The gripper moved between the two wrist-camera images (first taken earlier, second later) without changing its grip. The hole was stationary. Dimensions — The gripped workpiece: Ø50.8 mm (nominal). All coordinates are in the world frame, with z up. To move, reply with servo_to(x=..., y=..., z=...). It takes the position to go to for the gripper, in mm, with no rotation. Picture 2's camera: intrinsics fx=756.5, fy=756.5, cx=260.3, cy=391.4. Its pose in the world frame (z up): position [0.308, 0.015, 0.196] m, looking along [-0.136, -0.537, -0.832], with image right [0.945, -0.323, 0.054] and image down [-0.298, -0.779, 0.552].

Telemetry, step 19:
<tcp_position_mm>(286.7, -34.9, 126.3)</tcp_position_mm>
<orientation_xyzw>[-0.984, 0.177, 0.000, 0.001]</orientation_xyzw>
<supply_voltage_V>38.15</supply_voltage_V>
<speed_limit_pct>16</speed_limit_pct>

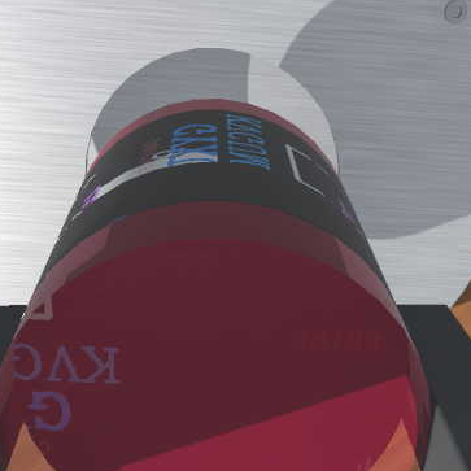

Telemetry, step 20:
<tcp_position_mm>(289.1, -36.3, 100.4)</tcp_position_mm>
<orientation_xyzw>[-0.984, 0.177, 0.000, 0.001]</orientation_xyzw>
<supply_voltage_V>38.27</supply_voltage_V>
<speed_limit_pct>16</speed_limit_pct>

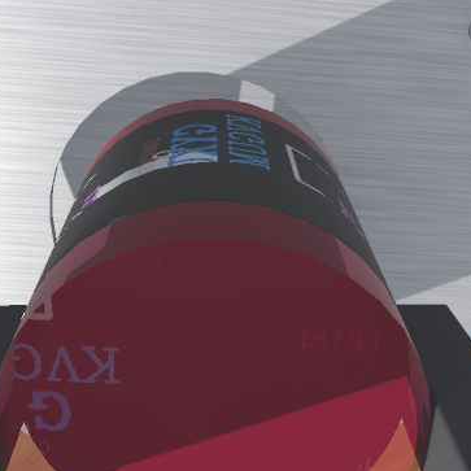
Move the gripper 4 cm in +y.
servo_to(x=289.1, y=3.7, z=100.4)

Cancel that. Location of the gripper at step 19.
(286.7, -34.9, 126.3)
